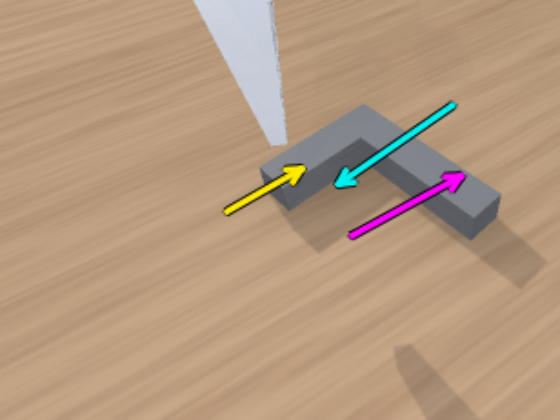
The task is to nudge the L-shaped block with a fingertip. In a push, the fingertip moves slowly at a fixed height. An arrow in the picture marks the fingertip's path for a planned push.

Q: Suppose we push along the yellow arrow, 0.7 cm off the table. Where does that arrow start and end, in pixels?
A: From [226, 211] to [301, 168]

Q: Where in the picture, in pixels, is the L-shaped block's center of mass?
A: [378, 165]

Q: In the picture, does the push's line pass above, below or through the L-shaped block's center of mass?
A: Above it

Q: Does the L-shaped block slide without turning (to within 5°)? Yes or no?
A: No
